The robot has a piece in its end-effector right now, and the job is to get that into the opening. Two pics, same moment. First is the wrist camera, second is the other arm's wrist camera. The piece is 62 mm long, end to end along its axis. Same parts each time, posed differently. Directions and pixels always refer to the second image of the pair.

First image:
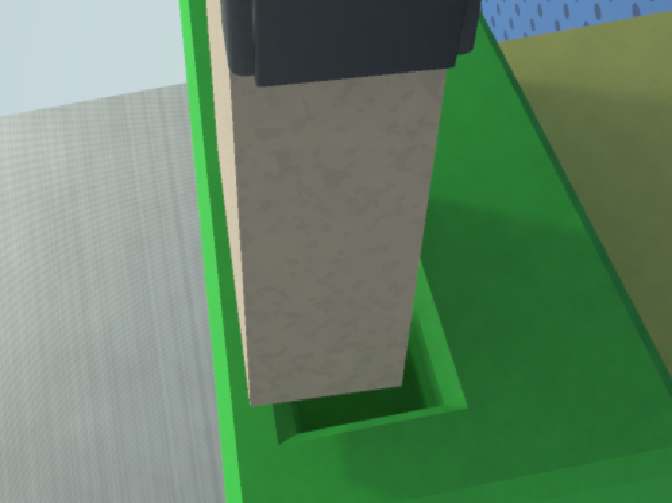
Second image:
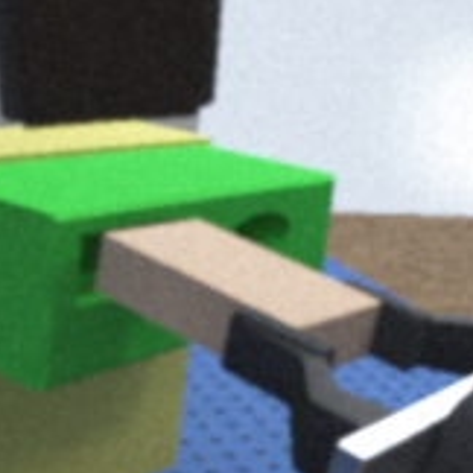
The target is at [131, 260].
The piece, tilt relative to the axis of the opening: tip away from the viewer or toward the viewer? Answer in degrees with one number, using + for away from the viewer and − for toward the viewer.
0
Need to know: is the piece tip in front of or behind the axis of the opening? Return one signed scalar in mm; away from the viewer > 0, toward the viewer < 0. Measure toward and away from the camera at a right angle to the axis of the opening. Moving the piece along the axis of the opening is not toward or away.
-3.5
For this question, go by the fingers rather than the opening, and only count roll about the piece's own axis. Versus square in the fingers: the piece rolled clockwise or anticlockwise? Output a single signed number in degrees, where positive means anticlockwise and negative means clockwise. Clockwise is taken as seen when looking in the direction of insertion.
0
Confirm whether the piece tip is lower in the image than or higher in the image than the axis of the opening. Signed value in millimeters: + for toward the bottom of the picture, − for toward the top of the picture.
-3.4
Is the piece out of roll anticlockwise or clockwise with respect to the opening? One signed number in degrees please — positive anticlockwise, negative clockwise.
0
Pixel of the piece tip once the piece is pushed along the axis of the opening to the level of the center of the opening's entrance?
[127, 246]

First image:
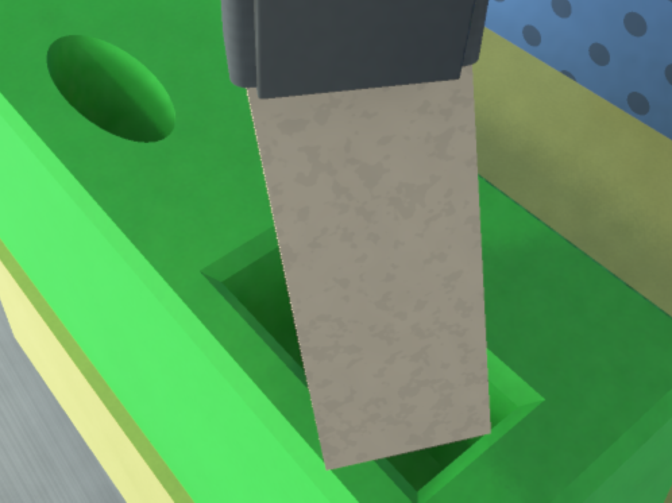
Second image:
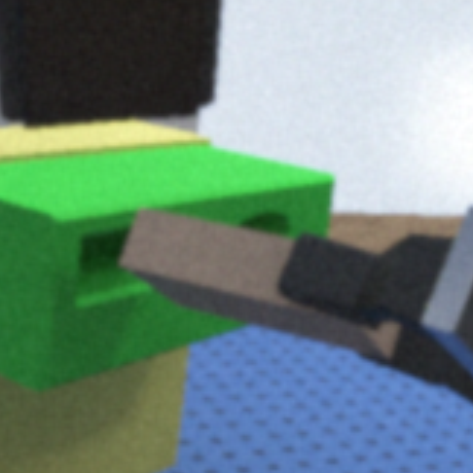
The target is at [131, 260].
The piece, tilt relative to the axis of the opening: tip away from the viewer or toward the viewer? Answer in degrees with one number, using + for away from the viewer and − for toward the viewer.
-9
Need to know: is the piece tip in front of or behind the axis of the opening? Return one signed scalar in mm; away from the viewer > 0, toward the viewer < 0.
-7.7
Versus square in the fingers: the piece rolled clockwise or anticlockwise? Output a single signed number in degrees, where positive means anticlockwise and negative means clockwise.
+2
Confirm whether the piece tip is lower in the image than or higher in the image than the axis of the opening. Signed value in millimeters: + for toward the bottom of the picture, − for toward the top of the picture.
-2.7
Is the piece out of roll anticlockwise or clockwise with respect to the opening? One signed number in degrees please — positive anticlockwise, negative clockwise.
-29
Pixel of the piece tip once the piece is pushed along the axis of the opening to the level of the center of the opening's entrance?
[117, 245]

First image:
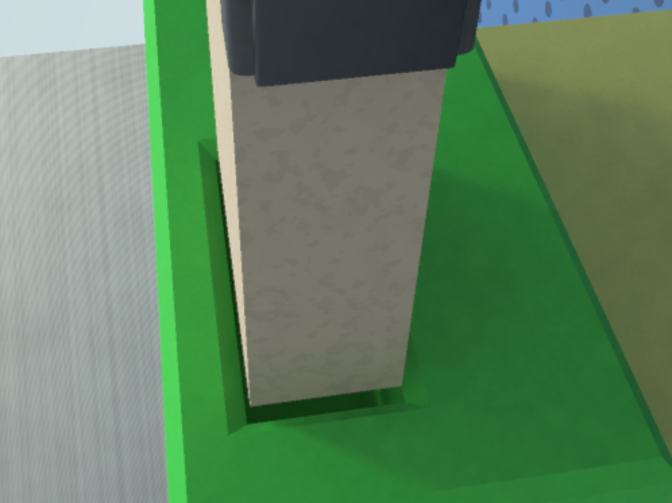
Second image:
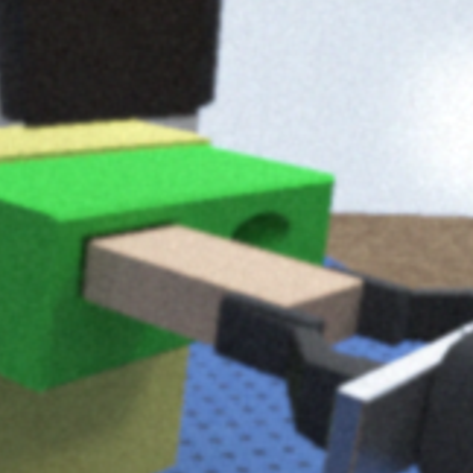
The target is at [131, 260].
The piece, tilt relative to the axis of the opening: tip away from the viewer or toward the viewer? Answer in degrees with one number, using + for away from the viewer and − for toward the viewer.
0
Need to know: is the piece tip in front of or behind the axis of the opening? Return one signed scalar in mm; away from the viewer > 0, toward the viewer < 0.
0.0
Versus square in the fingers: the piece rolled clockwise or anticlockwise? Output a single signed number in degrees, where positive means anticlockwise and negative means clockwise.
0
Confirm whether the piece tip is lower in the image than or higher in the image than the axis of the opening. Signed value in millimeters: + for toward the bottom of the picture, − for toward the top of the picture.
0.0
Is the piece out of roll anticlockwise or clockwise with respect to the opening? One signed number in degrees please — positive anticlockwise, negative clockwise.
0
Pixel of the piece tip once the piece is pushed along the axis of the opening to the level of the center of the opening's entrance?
[131, 260]

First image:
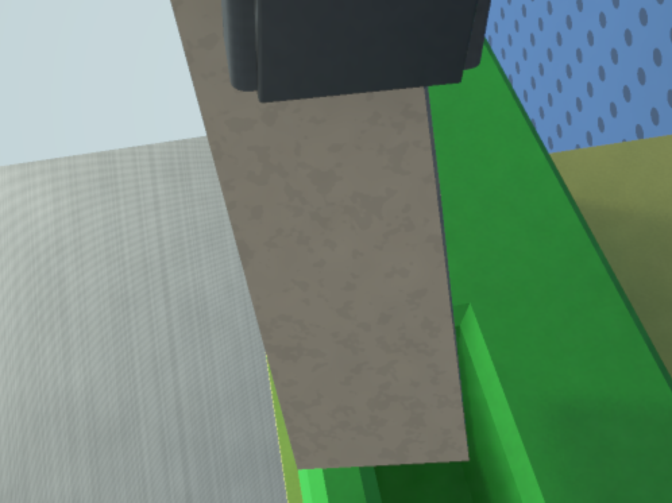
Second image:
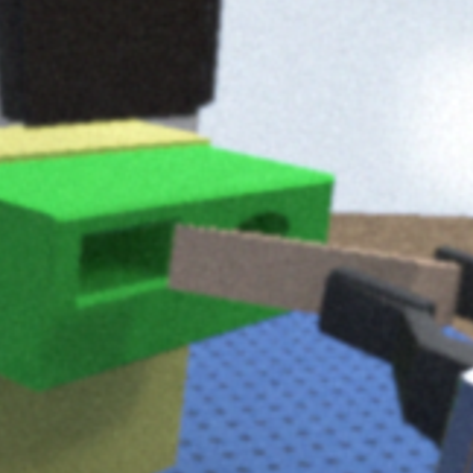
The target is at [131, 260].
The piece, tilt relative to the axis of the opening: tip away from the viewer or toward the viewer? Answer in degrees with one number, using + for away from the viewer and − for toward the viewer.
-5
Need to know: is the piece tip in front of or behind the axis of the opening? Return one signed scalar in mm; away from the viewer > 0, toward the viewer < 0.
-1.8
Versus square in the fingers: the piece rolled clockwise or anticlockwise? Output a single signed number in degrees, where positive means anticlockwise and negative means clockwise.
-10
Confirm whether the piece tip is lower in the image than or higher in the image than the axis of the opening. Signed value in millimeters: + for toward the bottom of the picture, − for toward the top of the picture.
-6.6
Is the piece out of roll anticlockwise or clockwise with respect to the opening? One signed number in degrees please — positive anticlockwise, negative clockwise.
-11
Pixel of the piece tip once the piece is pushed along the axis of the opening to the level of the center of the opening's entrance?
[134, 236]

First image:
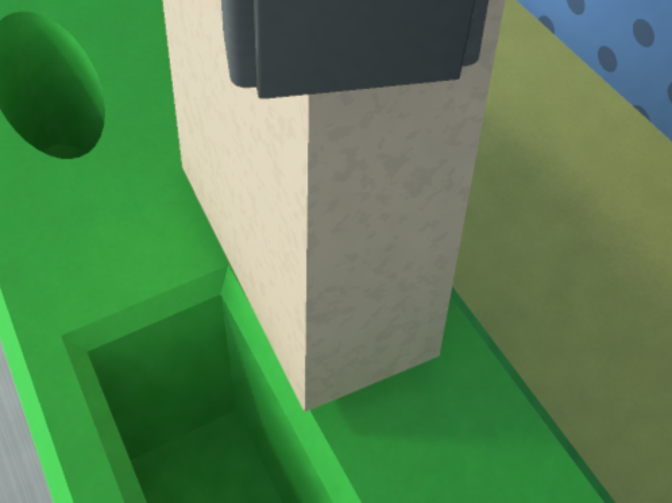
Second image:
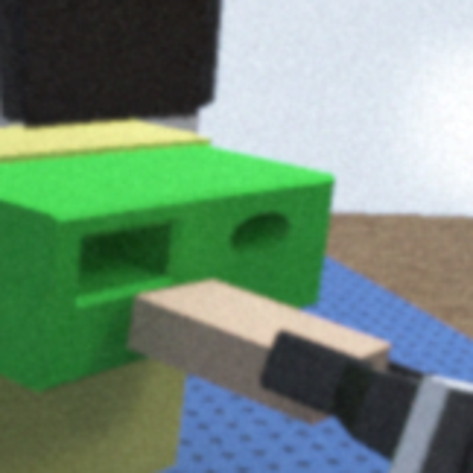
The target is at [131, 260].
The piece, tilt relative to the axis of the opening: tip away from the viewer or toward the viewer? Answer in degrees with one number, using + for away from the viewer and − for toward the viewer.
-2
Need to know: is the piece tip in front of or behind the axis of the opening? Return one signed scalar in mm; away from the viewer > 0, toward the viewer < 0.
+21.3
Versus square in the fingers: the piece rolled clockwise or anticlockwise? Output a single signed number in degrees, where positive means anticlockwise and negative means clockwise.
+16
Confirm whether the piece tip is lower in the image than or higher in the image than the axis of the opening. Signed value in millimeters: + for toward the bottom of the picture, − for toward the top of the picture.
+10.3
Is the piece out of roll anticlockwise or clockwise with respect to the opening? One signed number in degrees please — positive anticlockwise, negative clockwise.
-3
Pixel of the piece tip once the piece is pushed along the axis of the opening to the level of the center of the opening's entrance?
[163, 309]
